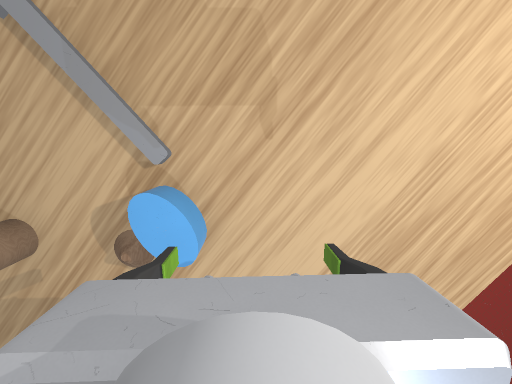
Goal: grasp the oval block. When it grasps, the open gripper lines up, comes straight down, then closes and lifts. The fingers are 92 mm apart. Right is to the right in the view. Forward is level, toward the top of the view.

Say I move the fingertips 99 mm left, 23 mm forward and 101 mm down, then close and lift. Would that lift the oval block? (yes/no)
no

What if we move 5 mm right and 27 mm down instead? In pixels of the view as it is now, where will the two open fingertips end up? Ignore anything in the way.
[196, 238] and [318, 235]

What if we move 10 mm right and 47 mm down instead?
[208, 228] and [317, 226]
